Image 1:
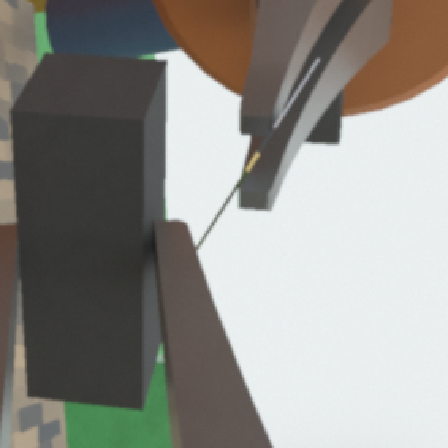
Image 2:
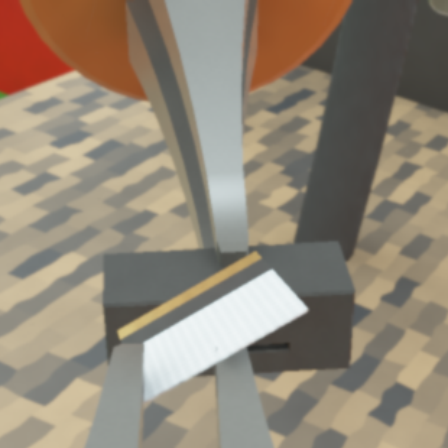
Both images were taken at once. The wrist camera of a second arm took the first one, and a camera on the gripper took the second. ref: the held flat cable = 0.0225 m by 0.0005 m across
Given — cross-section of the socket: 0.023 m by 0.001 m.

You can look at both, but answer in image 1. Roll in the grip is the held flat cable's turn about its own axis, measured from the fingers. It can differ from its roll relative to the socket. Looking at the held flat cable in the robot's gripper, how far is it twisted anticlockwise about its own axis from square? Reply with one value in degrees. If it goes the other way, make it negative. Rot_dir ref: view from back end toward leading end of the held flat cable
29
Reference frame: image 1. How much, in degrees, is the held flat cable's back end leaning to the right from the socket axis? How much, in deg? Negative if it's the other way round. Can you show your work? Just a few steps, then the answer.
Leading end at x=208, y=230
20 mm back along its center line: x=261, y=147
If it were straight, that would be at x=226, y=157
The difference has a component of 29.4 px to the right
At about 7.31 px/mm, that's 29.4 / 7.31 = 4.0 mm
Its back end leans asin(4.0 / 20) = 12° that way, so its leading end points to the left
Final answer: 12
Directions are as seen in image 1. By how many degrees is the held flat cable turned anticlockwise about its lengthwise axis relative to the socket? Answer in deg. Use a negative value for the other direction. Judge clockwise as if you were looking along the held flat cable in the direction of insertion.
25
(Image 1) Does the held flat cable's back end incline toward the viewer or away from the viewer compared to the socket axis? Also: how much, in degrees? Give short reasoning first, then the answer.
Leading end at x=208, y=230
20 mm back along its center line: x=261, y=147
If it were straight, that would be at x=226, y=157
The difference has a component of 22.5 px toward the viewer
At about 6.53 px/mm, that's 22.5 / 6.53 = 3.4 mm
Its back end leans asin(3.4 / 20) = 10° that way, so its leading end points away from the viewer
Final answer: Toward, 10°
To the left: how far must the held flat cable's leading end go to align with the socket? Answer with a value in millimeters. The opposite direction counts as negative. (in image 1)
14.3
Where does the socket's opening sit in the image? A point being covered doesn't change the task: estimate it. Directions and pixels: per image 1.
x=91, y=217
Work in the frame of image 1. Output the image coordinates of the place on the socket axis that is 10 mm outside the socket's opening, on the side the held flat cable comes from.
x=106, y=178
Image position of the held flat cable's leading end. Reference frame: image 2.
x=187, y=292
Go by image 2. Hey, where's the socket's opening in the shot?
x=212, y=351
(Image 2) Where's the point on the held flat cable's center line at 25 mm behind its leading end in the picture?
x=219, y=348
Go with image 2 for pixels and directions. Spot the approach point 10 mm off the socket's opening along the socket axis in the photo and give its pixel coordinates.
x=217, y=388
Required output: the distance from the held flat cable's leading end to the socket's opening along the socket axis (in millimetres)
5.6 mm
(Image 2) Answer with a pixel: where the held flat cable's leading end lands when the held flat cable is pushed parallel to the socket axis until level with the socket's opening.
x=185, y=273
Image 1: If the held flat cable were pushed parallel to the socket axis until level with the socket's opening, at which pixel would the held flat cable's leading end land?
x=203, y=253
